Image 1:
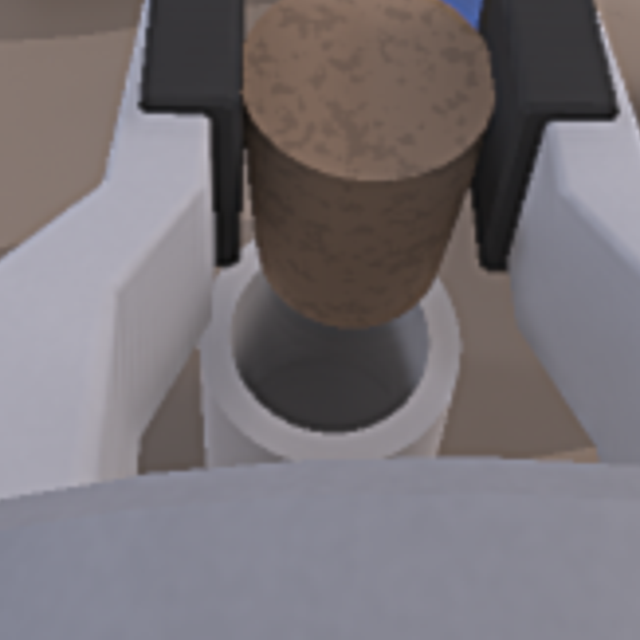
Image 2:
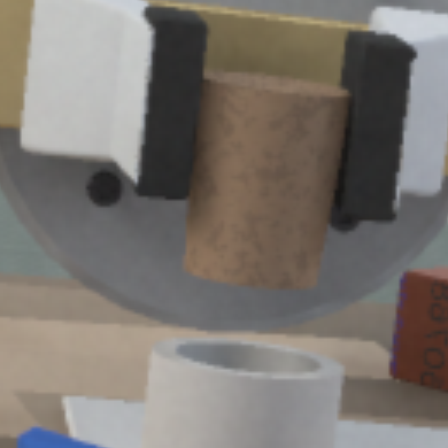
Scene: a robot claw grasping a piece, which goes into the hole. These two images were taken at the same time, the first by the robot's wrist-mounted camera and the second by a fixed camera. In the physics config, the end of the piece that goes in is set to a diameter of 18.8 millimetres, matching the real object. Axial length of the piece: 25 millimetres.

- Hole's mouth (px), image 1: (329, 334)
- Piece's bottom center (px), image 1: (348, 241)
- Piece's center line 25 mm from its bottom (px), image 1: (367, 71)
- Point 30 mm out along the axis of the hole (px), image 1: (347, 155)
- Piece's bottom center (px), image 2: (250, 276)
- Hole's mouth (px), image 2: (248, 357)
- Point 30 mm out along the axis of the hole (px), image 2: (275, 130)
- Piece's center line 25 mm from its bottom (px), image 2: (273, 83)
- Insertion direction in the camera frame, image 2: [-0.13, 0.97, 0.18]
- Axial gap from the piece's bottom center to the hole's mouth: 0.0113 m
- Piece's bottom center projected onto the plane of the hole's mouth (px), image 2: (240, 361)
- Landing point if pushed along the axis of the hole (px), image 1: (342, 301)
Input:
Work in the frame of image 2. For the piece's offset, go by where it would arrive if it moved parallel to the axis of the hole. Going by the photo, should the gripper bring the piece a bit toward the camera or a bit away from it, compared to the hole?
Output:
A bit away from the camera, 3.6 mm.
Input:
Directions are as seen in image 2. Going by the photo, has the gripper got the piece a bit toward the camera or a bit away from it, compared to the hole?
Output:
A bit toward the camera, 3.6 mm.
